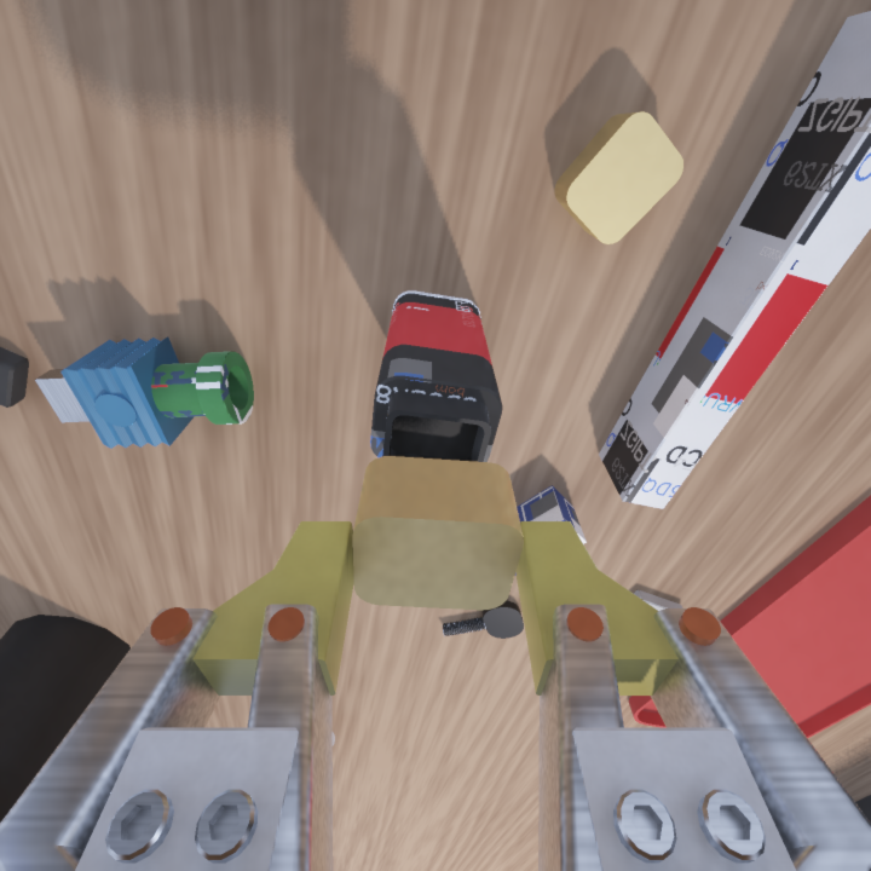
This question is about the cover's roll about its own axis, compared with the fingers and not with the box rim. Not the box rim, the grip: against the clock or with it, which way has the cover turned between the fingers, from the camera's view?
with

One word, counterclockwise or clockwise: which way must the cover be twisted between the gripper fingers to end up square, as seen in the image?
counterclockwise

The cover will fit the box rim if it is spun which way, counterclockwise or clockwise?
clockwise
